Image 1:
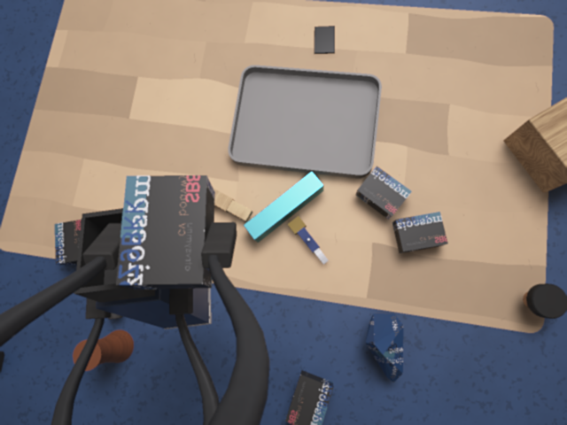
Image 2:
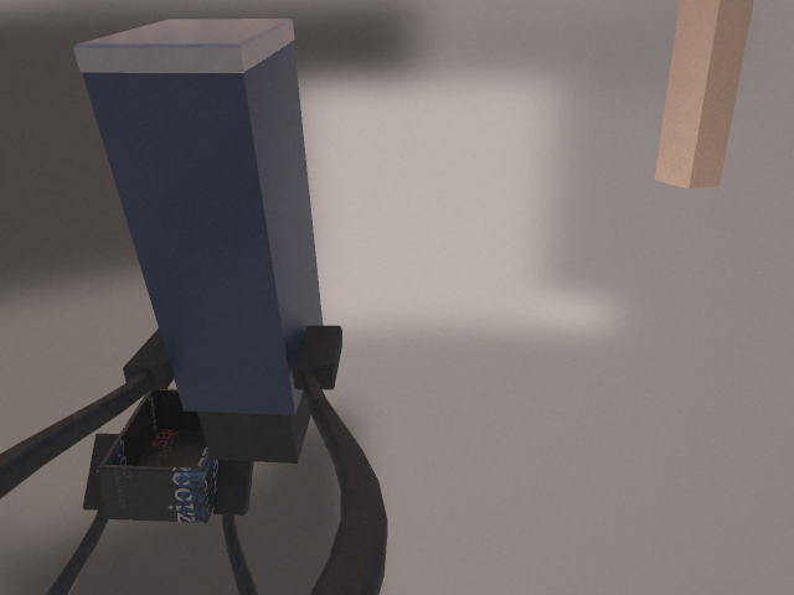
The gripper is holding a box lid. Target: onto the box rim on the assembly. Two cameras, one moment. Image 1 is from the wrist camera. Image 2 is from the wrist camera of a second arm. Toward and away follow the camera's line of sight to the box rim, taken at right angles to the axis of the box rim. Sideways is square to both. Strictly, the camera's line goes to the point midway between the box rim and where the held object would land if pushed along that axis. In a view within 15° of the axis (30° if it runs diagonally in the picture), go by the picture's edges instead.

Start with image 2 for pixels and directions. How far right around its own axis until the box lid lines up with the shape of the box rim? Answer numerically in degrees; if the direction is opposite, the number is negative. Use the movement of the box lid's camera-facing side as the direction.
-6
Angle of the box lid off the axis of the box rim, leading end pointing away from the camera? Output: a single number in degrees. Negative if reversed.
+4
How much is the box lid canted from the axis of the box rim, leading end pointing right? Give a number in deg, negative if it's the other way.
+8
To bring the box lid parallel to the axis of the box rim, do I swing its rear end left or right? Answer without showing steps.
right
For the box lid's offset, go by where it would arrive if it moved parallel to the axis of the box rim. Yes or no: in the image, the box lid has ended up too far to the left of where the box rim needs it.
Yes
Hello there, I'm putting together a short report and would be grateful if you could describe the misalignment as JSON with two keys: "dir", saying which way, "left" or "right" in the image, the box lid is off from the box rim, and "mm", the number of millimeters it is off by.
{"dir": "left", "mm": 30.3}
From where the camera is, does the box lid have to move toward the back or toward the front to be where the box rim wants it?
front
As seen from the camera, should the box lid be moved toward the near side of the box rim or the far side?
near
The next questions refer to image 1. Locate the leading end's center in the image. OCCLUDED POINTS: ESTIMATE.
x=177, y=239
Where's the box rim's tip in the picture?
x=107, y=248
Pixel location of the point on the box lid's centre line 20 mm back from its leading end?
x=164, y=228
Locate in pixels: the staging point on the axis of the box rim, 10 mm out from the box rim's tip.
x=95, y=241
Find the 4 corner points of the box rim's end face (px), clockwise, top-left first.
x=82, y=213, x=138, y=205, x=135, y=286, x=74, y=293
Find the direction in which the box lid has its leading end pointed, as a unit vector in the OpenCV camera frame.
[-0.01, 0.26, 0.96]
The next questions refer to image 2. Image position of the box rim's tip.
x=270, y=416
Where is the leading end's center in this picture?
x=173, y=425
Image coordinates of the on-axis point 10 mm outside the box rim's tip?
x=274, y=437
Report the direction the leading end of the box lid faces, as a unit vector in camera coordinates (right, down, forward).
[0.08, -0.90, -0.43]
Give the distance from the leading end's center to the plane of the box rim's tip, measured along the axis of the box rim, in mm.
4.3 mm
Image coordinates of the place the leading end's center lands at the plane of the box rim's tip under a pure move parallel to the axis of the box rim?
x=170, y=416
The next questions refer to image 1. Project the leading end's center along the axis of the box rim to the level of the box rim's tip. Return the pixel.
x=180, y=242
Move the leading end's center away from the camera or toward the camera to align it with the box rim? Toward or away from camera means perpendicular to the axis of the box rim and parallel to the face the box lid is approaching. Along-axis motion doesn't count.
away
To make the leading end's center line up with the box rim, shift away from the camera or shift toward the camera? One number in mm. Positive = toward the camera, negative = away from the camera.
-26.5
